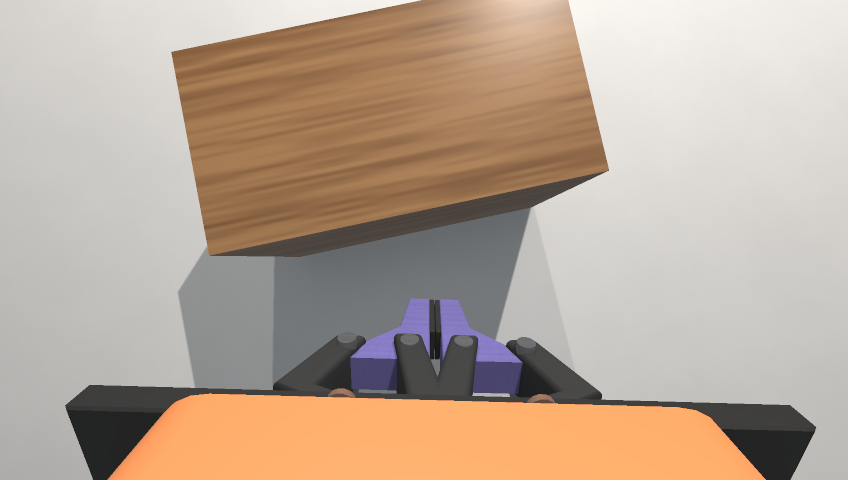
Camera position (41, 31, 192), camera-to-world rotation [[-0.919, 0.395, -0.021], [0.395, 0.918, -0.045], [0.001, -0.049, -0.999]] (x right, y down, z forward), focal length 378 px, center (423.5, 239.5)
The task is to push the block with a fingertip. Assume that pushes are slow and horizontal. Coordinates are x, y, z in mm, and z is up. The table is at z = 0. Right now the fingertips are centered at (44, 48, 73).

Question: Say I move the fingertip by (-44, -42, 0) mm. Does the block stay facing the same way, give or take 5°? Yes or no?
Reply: No

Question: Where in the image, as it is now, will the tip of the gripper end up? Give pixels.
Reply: (509, 134)
